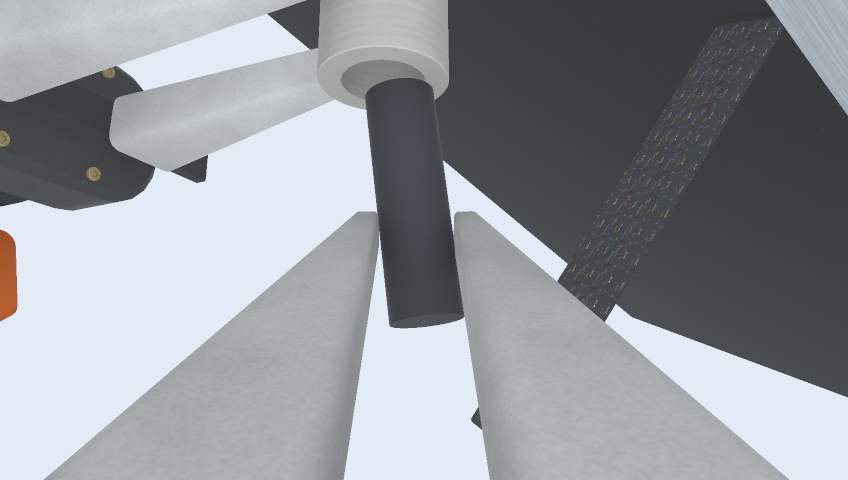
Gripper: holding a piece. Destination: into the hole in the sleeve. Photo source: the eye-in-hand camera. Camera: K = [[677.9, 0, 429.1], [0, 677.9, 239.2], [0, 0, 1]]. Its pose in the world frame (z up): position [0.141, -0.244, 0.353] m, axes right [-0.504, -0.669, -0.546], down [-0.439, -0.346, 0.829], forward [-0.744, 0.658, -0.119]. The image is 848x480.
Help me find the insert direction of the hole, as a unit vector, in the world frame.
[0.22, 0.52, -0.83]

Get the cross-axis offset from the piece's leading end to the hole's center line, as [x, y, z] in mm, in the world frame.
[6.1, 0.0, 1.6]

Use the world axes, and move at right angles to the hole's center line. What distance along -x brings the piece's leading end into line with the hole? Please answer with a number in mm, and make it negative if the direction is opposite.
-6.1

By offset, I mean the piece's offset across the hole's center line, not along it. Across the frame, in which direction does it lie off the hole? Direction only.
right

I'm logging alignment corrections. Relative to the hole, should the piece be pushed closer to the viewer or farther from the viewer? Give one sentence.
It should be pushed closer to the viewer.

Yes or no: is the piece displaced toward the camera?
No

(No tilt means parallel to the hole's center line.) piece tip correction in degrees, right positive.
6.6

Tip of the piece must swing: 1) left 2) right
2

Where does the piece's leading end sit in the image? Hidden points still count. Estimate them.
(399, 95)

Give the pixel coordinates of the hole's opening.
(383, 82)

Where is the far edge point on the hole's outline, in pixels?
(383, 102)

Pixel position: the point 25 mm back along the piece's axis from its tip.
(410, 183)

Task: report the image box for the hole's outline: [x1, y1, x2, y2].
[341, 59, 425, 101]

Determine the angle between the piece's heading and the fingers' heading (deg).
56.1

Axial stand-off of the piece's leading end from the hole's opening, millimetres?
1.2 mm

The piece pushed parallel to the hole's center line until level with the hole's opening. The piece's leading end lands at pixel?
(399, 91)
